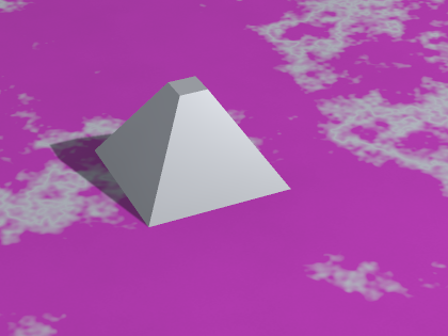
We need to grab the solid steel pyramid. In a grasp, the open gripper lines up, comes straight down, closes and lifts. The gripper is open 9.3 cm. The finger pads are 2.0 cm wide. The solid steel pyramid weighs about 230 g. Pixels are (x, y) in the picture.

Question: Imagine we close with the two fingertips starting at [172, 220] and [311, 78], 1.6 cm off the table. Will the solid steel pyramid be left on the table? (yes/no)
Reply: yes
